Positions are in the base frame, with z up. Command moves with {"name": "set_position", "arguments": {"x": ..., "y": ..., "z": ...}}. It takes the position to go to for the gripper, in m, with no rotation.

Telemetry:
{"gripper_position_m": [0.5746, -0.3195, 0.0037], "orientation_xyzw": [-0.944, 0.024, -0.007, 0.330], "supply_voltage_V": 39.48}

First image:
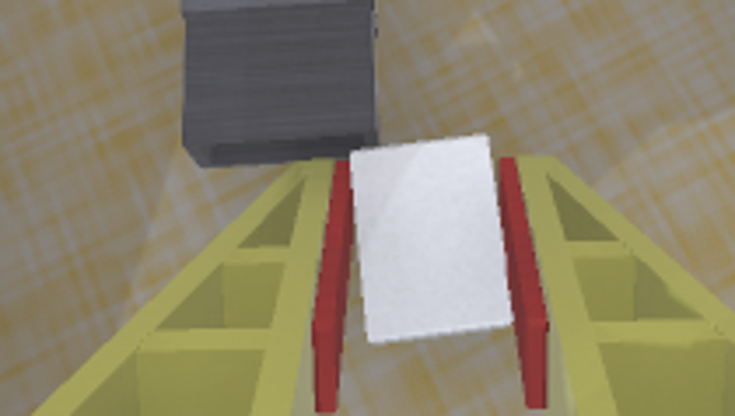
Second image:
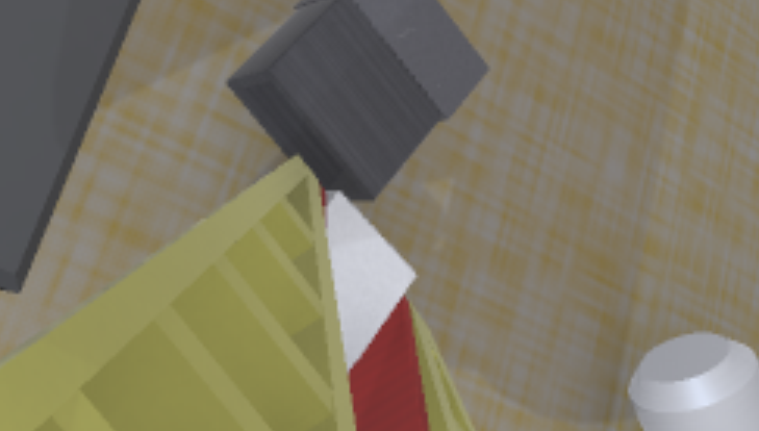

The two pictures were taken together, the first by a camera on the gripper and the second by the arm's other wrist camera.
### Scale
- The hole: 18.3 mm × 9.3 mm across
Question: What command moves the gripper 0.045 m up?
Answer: {"name": "set_position", "arguments": {"x": 0.5746, "y": -0.3195, "z": 0.0487}}
